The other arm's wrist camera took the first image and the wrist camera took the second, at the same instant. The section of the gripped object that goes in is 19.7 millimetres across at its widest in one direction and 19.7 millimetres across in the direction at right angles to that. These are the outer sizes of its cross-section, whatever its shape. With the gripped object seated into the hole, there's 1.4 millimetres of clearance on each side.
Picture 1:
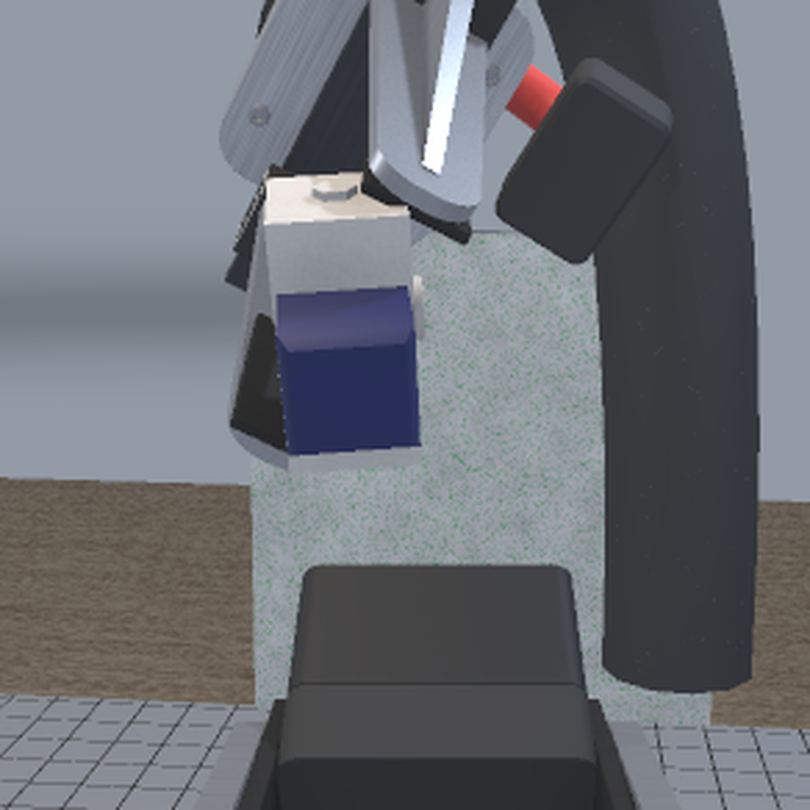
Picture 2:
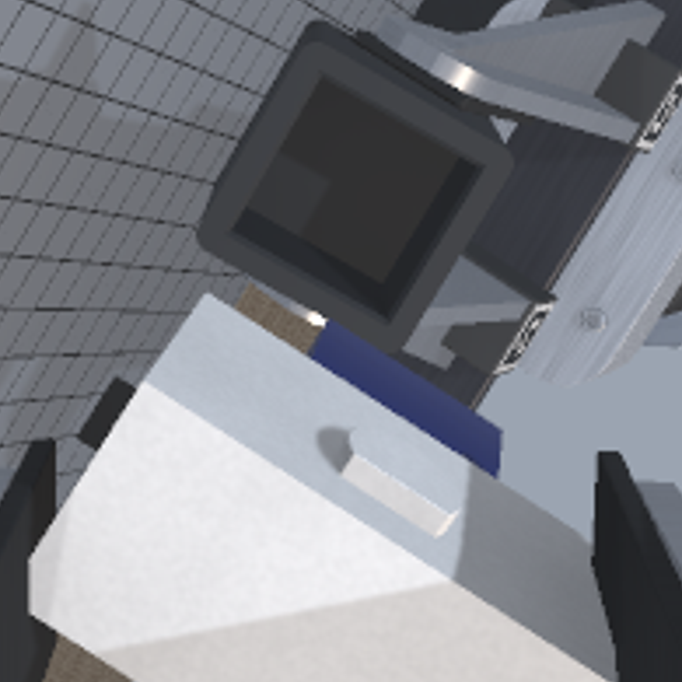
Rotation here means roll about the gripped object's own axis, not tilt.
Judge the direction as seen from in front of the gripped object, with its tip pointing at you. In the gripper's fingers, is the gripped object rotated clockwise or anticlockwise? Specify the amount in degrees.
Anticlockwise, 31°
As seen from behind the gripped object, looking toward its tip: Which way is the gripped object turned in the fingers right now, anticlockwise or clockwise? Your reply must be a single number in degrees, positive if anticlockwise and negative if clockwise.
-31
